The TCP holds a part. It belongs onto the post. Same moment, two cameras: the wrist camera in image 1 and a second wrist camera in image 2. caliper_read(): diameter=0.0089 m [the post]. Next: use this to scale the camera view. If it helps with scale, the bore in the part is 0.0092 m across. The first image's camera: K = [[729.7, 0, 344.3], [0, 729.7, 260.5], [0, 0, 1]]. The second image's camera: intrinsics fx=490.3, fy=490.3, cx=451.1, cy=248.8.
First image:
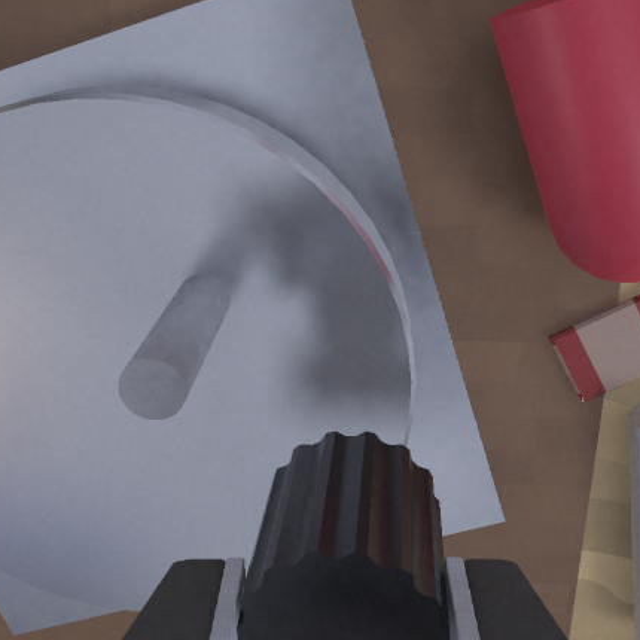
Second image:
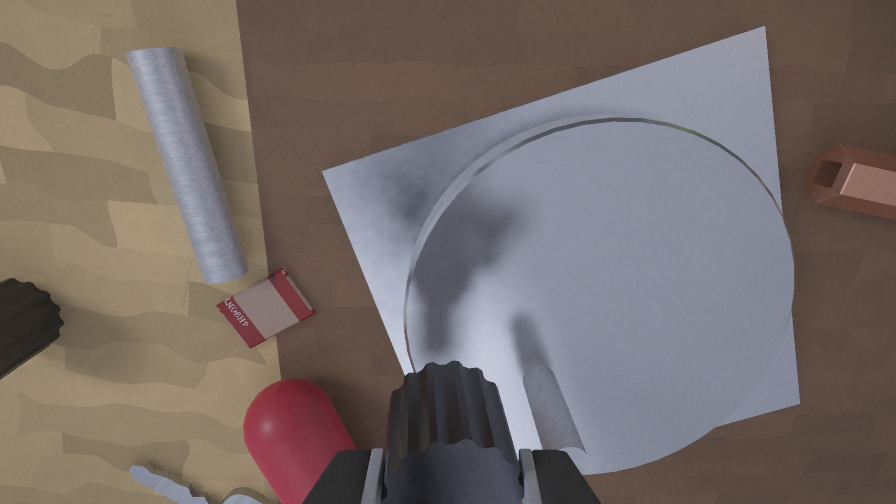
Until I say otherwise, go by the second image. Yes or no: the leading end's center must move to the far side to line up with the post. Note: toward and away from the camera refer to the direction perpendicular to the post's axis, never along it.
yes

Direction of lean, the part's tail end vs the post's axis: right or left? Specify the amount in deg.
right, 2.2°

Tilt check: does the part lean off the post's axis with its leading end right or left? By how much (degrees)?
left, 2.2°

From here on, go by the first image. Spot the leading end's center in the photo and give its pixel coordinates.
(353, 503)

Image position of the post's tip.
(152, 390)

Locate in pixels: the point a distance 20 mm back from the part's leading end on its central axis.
(342, 624)

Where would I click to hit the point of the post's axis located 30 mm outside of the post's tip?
(58, 555)

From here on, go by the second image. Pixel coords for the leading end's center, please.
(445, 410)

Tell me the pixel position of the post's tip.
(568, 464)

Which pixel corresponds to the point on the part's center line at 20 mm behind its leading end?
(453, 489)

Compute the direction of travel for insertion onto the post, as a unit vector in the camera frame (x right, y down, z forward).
[-0.03, -0.33, 0.94]

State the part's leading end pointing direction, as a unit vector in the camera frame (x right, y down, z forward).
[-0.07, -0.32, 0.94]

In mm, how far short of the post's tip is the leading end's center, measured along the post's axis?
1.7 mm

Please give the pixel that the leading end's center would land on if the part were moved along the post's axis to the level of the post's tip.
(445, 404)

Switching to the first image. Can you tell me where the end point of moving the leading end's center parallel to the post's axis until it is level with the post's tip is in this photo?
(354, 495)

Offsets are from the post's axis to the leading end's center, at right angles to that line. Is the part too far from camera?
Yes

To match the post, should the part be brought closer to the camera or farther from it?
Closer

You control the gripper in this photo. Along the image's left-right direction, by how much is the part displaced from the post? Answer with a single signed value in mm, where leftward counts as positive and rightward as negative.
-29.3 mm
